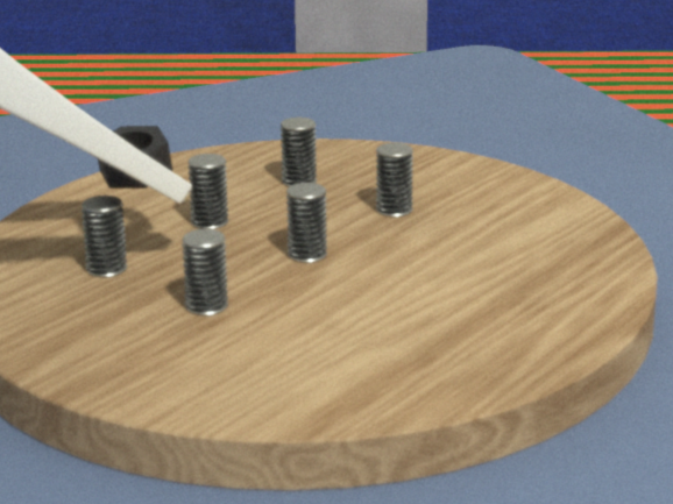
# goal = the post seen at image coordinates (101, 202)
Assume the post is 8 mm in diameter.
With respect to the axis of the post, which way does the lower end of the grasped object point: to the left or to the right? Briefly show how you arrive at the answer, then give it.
Lower end at [136, 172]
10 mm back along its center line: [128, 127]
If it were straight, that would be at [133, 124]
The difference has a component of 5.5 px to the left
At about 5.28 px/mm, that's 5.5 / 5.28 = 1.0 mm
Its top leans asin(1.0 / 10) = 6° that way, so its lower end points to the right
Answer: right
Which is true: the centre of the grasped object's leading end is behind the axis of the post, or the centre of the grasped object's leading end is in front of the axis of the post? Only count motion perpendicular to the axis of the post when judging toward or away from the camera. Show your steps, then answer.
Lower end at [136, 172], post at [101, 202]
Gap along the axis ≈ 2.4 mm
Pushed straight on, it lands at [137, 183]
Its miss has a component of 16.6 px away from the viewer
Scale that way ≈ 1.93 px/mm
Offset = 16.6 / 1.93 = 8.6 mm
Answer: behind
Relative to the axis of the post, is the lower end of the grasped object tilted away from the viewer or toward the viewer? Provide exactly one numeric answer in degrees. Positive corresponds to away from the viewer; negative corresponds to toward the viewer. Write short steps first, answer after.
If it were straight, the grasped object would be seen about 69° from end-on
It's seen about 61° from end-on
Its top leans 69 - 61 = 8° toward the viewer, so its lower end points away from the viewer
Answer: 8
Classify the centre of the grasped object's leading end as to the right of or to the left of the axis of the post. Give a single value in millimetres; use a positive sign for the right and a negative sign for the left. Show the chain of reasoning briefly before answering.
Lower end at [136, 172], post at [101, 202]
Gap along the axis ≈ 2.4 mm
Pushed straight on, it lands at [137, 183]
Its miss has a component of 36.6 px to the right
Scale that way ≈ 5.28 px/mm
Offset = 36.6 / 5.28 = 6.9 mm
Answer: 6.9
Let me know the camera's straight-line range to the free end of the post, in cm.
29.1 cm
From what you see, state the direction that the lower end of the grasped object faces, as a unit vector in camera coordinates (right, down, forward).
[0.06, 0.86, 0.51]
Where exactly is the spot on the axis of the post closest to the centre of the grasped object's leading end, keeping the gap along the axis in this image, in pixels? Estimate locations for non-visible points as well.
[101, 190]
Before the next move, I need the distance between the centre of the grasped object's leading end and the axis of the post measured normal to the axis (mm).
11.0 mm
